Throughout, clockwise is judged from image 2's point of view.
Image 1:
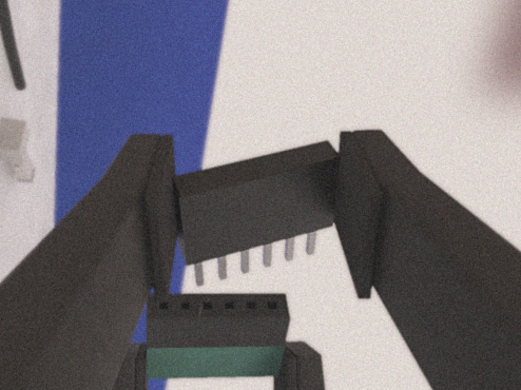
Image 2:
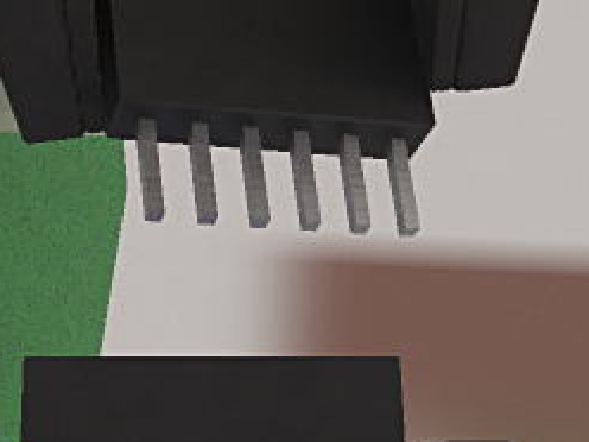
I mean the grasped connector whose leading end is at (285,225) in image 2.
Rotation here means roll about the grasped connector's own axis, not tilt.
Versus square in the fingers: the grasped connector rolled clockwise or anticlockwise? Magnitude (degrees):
19 degrees clockwise
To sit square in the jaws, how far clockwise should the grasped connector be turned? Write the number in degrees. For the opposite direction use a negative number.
-19
